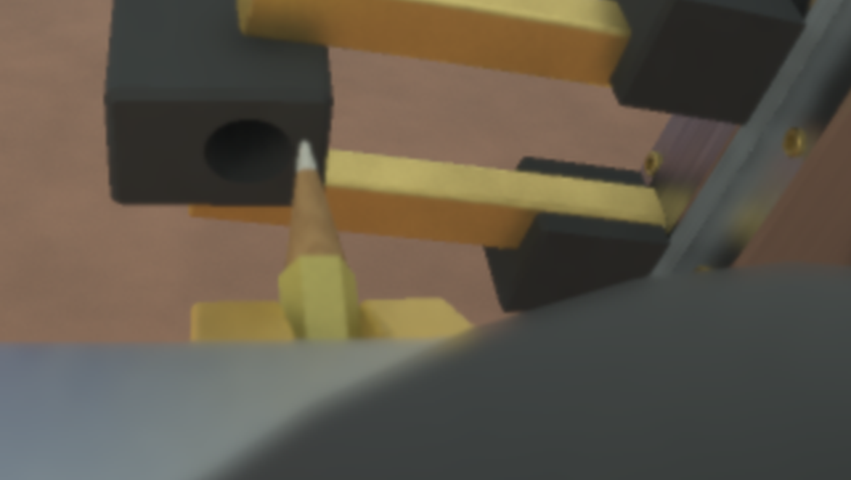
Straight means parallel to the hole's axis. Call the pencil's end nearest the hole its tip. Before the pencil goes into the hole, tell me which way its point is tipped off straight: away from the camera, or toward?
Toward
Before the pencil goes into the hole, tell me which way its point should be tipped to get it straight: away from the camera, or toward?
Away
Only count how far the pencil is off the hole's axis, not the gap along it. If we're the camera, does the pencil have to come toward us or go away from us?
away from us
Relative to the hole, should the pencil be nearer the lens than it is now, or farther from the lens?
Farther
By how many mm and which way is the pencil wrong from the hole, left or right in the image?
8.2 mm right
